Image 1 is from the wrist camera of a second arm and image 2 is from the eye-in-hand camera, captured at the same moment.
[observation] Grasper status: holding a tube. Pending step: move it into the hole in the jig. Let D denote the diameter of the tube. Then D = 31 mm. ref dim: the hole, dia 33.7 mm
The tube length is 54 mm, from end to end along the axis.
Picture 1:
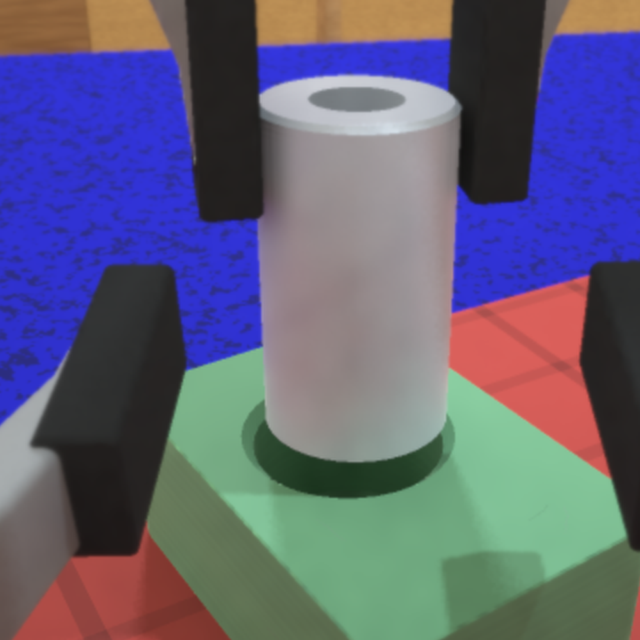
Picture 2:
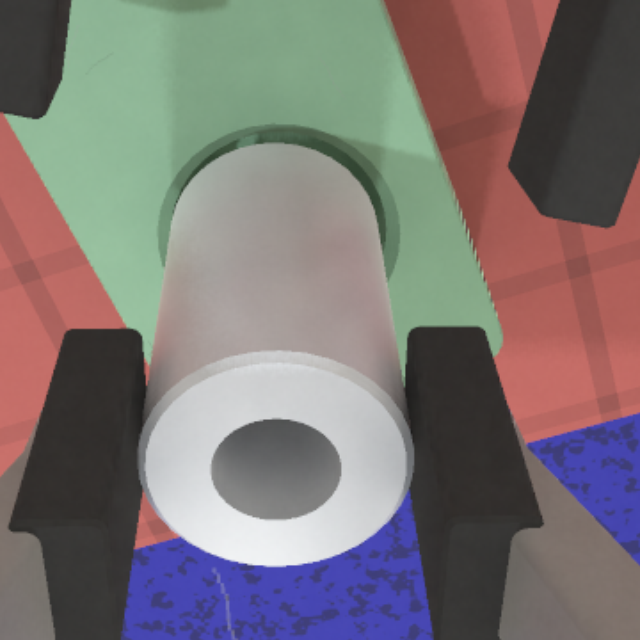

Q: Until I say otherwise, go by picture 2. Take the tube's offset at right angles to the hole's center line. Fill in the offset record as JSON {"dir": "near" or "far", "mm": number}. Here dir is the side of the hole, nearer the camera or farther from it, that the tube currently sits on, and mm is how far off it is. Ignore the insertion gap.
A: {"dir": "near", "mm": 3.1}

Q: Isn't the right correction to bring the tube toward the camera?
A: No

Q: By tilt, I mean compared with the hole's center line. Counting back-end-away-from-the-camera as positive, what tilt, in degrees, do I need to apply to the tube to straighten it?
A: -2.2 degrees

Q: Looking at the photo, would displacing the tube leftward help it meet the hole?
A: No

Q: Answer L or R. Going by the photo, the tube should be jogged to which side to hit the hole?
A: R
